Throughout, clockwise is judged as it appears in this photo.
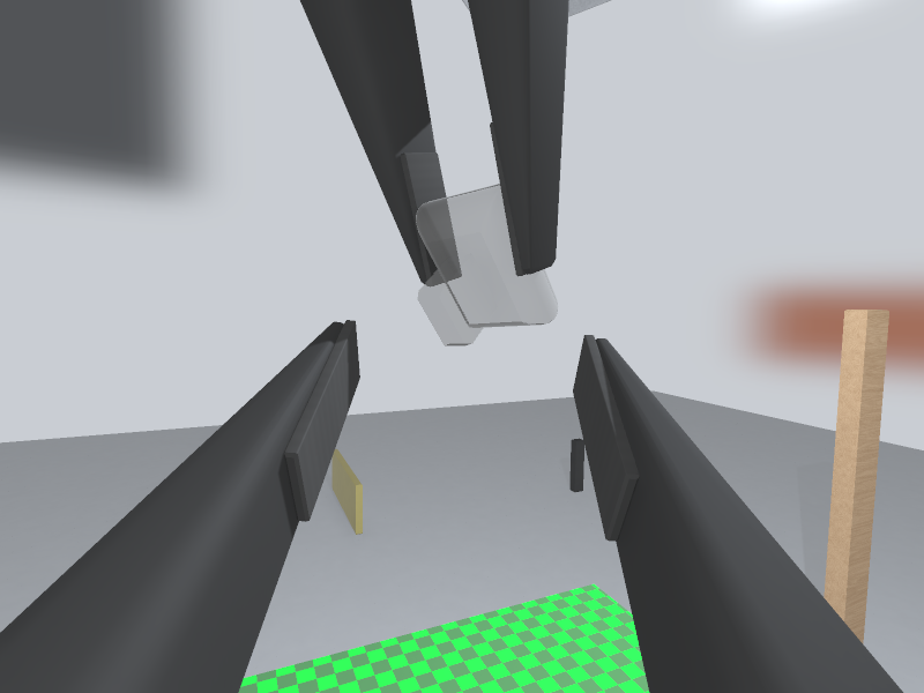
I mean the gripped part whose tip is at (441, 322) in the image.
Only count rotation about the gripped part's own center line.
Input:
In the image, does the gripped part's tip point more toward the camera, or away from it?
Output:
toward
